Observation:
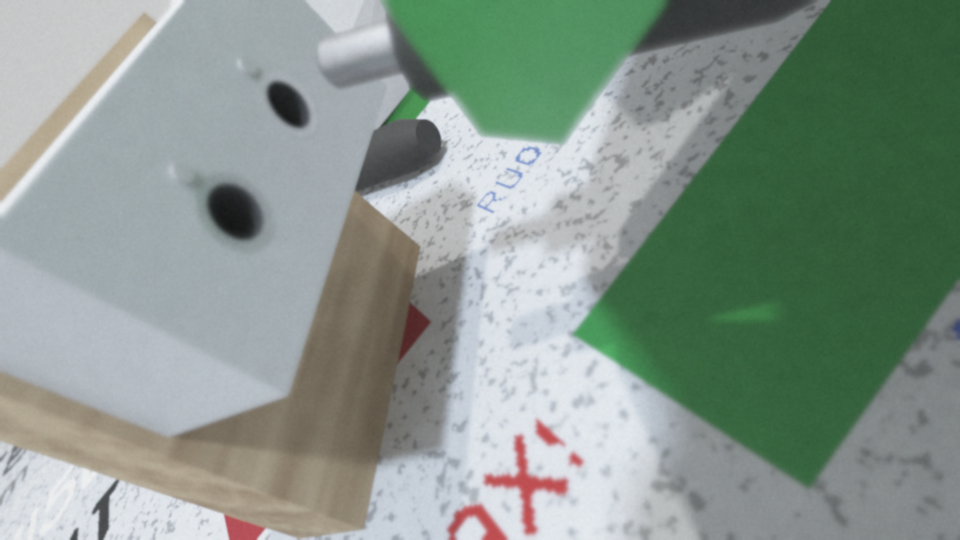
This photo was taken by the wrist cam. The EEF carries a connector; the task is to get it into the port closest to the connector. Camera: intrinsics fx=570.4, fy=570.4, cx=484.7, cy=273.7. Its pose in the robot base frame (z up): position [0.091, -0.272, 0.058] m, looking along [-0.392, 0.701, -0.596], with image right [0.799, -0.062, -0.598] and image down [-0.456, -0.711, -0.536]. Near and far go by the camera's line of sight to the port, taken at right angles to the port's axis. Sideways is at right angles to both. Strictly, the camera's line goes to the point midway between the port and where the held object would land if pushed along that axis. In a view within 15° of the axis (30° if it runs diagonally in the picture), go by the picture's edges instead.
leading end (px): (328,64)
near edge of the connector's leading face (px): (320,70)
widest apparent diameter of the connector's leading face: 38 px
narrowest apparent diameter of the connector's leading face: 19 px
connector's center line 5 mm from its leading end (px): (367,54)
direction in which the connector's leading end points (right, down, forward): [-0.93, 0.09, 0.37]
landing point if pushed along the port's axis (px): (285,98)
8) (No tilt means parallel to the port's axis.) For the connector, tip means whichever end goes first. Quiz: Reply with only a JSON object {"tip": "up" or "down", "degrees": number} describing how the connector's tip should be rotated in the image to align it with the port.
{"tip": "down", "degrees": 17}
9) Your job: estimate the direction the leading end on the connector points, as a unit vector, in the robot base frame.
[-0.93, 0.25, 0.28]
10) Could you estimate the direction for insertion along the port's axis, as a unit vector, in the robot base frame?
[-0.98, 0.17, 0.00]
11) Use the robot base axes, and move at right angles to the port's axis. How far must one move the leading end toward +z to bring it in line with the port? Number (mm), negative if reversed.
-0.7
